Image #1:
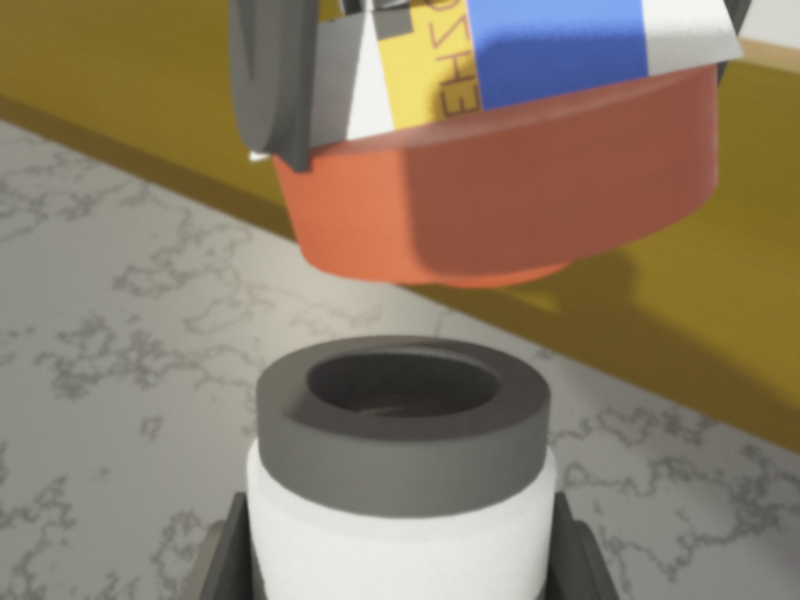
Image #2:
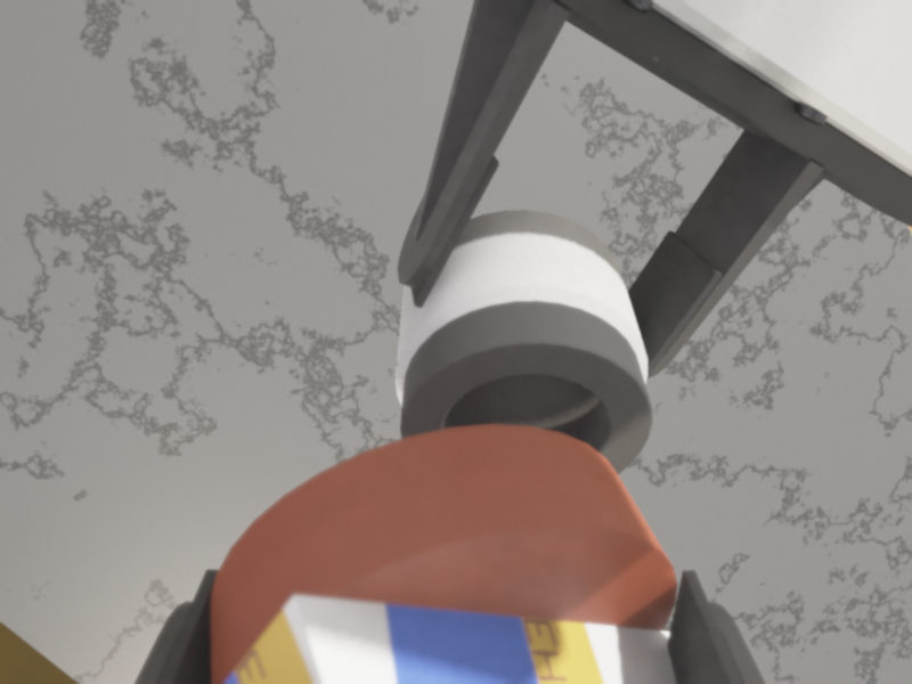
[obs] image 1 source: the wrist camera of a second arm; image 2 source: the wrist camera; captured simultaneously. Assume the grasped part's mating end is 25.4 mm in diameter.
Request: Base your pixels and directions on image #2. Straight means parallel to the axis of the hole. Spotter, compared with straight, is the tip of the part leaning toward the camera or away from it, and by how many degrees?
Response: Away from the camera, 2°
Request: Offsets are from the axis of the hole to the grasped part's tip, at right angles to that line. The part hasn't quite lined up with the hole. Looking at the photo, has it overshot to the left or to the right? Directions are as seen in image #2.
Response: It has overshot to the left.
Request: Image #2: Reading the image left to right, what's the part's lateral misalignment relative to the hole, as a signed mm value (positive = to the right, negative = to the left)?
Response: -17.2 mm
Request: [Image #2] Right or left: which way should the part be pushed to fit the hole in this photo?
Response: It should be pushed to the right.
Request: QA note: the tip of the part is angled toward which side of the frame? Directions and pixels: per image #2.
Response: Left
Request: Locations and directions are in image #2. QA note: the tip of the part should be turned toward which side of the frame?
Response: Right
